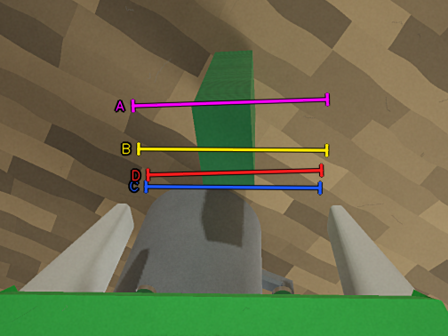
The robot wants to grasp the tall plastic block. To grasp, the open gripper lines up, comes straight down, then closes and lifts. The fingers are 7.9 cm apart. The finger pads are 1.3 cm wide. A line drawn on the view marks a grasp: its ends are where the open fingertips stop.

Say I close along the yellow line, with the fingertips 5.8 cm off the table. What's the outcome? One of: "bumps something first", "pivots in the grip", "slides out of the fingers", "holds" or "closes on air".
holds
